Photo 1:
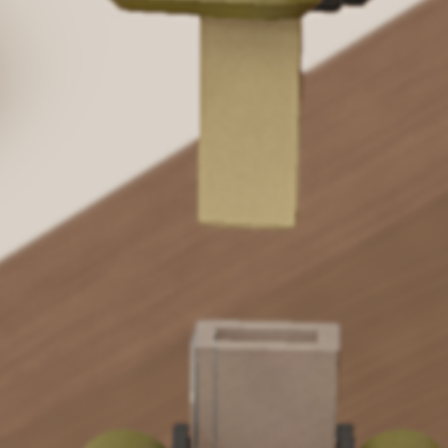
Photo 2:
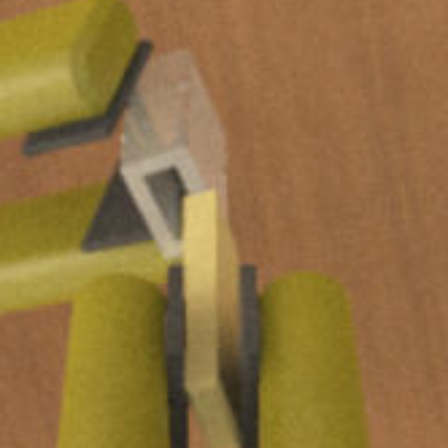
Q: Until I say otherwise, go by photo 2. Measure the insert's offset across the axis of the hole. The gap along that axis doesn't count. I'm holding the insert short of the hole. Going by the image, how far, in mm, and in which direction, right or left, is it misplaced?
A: 4.8 mm, right
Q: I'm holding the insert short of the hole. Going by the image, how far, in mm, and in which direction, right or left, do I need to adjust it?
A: 4.8 mm, left
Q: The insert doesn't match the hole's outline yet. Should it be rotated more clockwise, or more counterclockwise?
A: It should be rotated more counterclockwise.
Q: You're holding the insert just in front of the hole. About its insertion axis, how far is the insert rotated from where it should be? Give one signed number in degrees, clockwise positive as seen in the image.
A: +5°
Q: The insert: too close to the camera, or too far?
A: Too close
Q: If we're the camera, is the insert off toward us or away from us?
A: toward us
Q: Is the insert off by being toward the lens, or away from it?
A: Toward the lens, 4.5 mm.
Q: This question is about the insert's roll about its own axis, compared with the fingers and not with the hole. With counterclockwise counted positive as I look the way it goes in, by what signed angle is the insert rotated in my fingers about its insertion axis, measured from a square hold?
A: 16°
